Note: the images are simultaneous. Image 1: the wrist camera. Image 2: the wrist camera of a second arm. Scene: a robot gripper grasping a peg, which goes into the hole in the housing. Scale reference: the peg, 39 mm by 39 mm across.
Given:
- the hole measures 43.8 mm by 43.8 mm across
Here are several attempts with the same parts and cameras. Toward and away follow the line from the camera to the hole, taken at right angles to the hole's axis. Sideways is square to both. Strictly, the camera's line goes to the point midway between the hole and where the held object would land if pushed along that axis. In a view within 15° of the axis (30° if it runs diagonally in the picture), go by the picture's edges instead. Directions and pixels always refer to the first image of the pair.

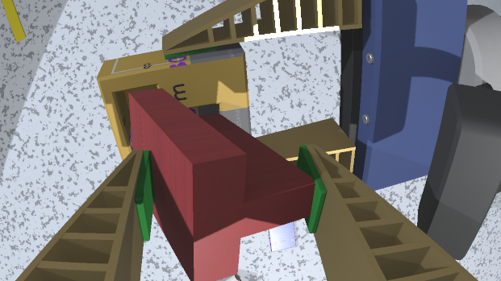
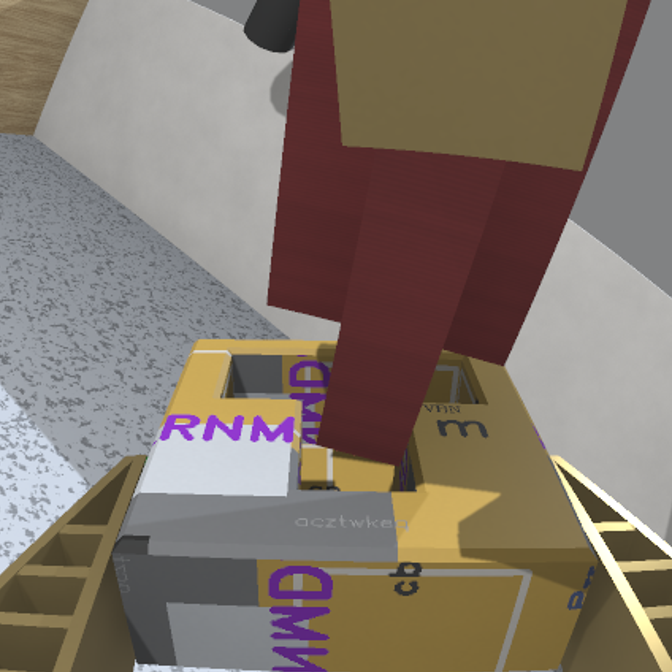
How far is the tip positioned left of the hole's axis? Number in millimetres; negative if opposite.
-1
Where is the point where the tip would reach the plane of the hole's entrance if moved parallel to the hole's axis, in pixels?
(176, 120)

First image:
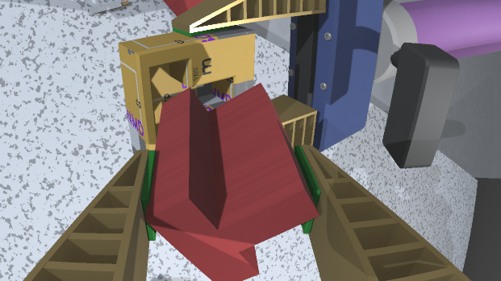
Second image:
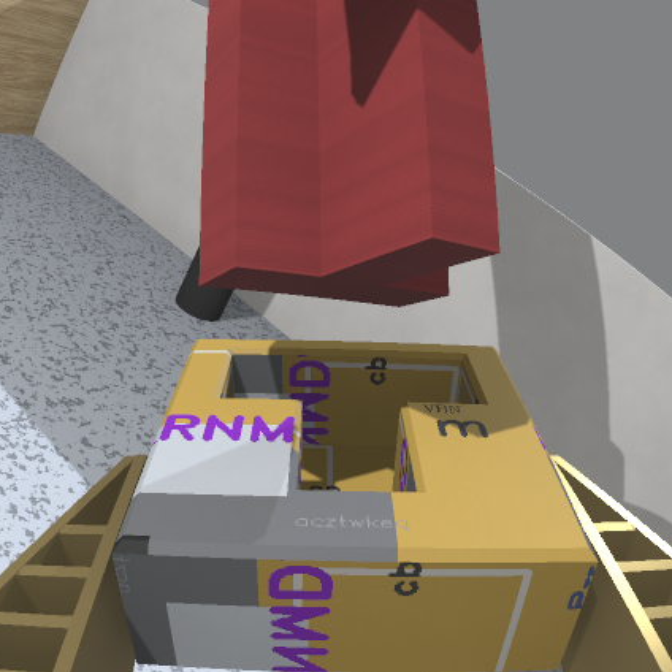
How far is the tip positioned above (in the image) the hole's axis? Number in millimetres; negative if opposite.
2
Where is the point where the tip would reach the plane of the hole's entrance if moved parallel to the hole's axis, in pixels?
(198, 97)

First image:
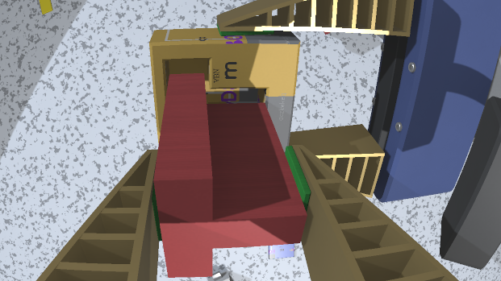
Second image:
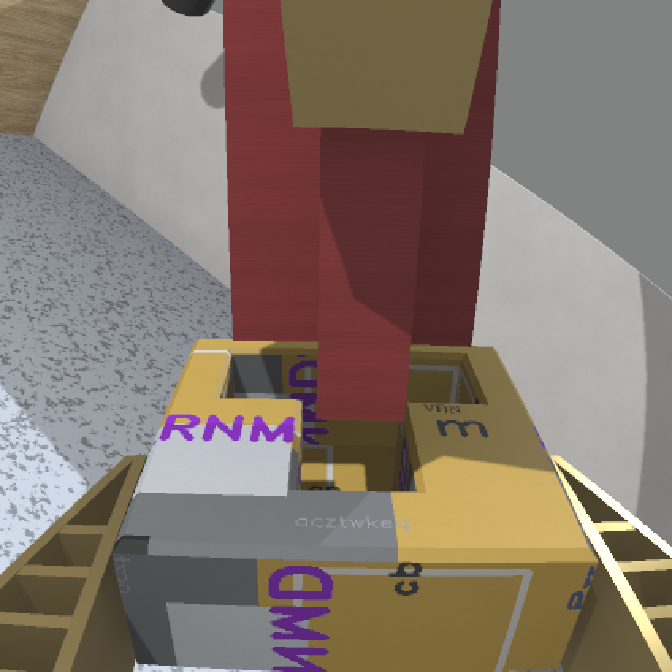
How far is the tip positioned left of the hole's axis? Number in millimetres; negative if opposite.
0
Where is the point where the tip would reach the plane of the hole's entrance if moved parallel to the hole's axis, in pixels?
(217, 106)
